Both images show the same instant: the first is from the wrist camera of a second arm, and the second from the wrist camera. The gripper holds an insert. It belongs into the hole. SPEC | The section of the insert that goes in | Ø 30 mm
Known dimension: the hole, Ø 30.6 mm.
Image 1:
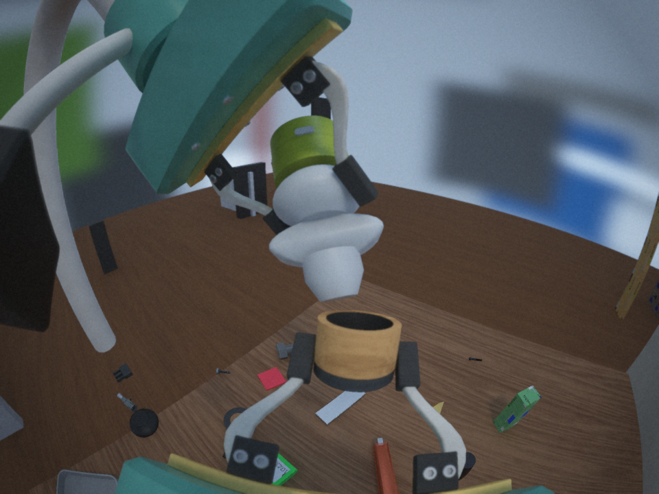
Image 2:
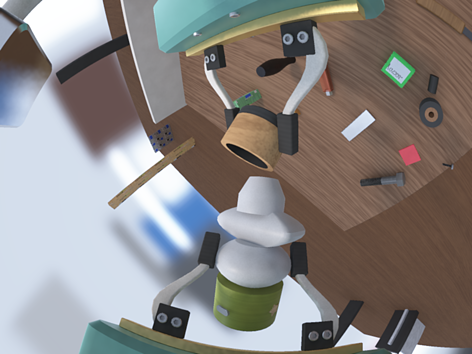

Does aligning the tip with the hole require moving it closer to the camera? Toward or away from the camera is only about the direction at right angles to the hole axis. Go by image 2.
yes

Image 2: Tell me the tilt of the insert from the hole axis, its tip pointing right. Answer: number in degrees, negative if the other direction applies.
-23

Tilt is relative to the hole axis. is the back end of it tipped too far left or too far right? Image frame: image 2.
right

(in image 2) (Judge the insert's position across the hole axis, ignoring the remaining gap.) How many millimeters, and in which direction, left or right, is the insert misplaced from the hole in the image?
16.6 mm, right

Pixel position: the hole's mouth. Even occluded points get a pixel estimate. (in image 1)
[359, 320]

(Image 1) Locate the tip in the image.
[339, 298]

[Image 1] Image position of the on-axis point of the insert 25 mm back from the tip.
[329, 250]

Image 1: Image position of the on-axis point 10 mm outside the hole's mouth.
[362, 298]

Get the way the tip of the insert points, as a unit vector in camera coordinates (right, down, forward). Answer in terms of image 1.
[0.20, 0.94, -0.27]

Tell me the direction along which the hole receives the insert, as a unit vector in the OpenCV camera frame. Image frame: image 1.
[-0.09, 1.00, 0.00]

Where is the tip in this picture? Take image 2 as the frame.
[263, 178]

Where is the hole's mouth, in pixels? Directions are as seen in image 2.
[246, 156]

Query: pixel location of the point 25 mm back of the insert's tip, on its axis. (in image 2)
[259, 217]

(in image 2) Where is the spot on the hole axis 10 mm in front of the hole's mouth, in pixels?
[238, 169]

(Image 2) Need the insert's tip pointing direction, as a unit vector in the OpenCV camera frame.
[0.12, -0.99, 0.10]

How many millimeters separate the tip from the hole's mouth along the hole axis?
6.6 mm

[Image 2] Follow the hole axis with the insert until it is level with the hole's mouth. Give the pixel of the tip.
[268, 169]

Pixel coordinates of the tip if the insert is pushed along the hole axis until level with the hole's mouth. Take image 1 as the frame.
[338, 311]

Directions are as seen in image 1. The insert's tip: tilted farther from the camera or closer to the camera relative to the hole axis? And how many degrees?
14° closer

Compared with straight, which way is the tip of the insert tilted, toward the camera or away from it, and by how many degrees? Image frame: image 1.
Toward the camera, 14°
